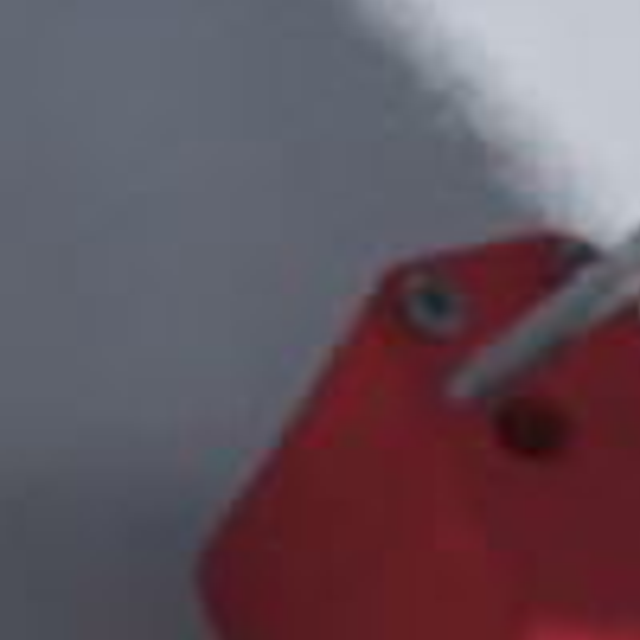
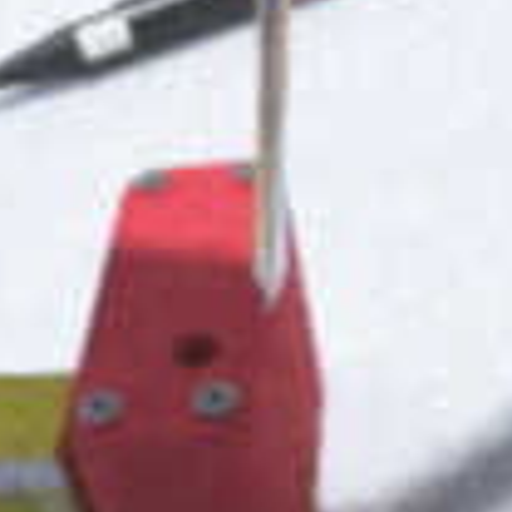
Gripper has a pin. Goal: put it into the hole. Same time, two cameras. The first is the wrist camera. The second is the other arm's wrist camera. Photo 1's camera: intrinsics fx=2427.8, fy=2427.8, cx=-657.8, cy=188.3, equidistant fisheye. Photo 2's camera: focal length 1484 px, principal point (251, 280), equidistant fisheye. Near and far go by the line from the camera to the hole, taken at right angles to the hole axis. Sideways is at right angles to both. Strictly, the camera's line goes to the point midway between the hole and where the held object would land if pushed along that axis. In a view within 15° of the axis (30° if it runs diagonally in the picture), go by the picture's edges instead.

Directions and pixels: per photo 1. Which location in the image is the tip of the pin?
(449, 407)

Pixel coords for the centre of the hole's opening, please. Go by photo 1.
(529, 421)

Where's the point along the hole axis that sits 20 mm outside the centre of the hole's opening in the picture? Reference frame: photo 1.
(634, 282)

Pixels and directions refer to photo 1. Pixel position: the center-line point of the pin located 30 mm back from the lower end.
(604, 294)

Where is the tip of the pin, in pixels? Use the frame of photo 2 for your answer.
(267, 310)

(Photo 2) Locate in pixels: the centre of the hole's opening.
(196, 349)

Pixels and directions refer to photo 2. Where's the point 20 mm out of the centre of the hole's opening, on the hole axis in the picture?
(166, 236)

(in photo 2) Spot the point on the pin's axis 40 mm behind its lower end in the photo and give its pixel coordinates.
(274, 24)

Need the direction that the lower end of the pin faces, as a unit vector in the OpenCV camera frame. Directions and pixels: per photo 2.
[-0.02, 0.92, 0.40]

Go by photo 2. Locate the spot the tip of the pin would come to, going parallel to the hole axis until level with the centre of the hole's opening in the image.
(275, 343)

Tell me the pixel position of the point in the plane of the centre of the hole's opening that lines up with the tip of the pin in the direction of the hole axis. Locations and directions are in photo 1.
(419, 447)

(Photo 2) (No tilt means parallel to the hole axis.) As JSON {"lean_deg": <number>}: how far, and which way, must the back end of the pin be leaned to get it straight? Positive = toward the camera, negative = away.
{"lean_deg": 13}

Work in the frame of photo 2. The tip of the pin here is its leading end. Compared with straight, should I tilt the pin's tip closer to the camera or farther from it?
Farther from the camera.

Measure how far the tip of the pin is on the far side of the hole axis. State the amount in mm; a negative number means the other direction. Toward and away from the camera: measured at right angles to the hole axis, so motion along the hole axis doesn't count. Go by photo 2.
-3

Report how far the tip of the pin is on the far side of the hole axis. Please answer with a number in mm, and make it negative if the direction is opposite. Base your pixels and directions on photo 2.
-3

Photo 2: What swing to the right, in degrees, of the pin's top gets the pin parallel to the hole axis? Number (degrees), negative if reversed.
-13

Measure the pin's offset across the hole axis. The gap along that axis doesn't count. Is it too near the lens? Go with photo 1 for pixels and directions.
Yes

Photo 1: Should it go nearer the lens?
No
